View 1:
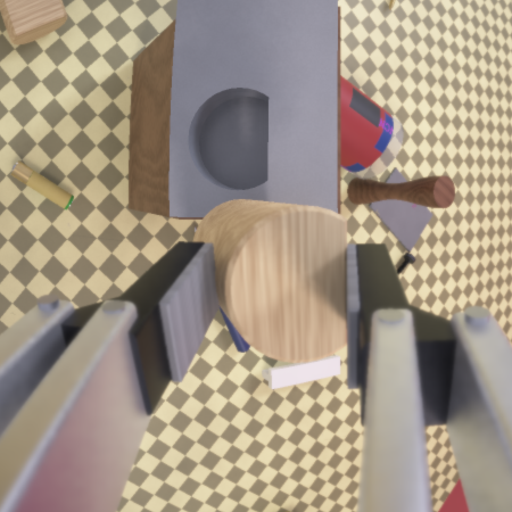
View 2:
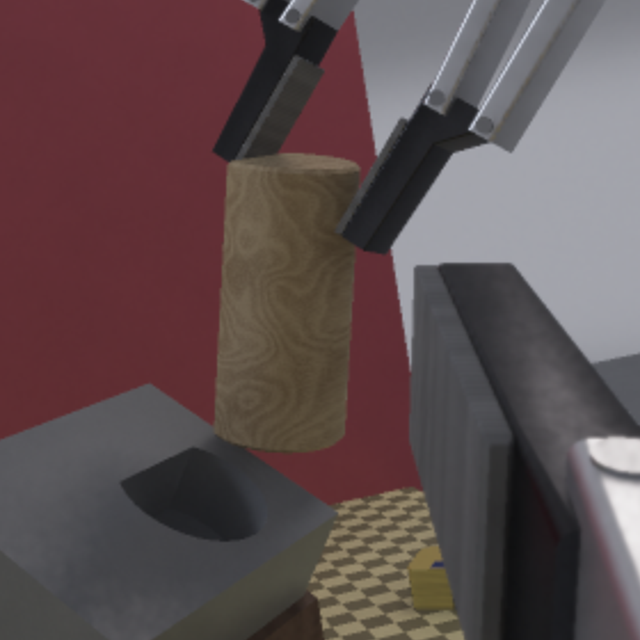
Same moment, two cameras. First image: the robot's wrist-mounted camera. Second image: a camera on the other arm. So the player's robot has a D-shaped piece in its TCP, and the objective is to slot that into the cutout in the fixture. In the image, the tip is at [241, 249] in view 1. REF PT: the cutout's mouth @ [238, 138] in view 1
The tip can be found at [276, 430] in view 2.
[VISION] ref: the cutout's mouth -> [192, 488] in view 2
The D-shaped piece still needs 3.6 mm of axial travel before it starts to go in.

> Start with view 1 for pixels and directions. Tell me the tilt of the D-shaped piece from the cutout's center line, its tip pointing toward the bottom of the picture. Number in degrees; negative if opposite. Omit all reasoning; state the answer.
0
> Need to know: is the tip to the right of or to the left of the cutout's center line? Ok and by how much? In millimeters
Right, 2.0 mm
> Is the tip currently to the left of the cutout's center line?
No
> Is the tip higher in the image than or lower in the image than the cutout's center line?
Lower
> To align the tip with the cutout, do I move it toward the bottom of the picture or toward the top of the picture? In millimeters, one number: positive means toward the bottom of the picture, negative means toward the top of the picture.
-44.4
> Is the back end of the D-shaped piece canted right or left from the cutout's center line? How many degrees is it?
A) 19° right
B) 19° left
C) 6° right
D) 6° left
A
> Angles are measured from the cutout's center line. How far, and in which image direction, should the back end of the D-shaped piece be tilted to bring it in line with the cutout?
19° to the left
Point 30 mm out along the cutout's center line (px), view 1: [225, 130]
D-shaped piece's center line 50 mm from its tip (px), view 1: [274, 268]
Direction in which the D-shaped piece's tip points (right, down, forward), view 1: [-0.41, 0.02, 0.91]
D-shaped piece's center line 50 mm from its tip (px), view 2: [285, 261]
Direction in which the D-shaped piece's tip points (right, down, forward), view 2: [-0.05, 1.00, 0.07]
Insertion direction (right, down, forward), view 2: [-0.33, 0.91, 0.23]
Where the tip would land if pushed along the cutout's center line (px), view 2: [272, 440]
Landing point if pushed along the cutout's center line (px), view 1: [243, 248]
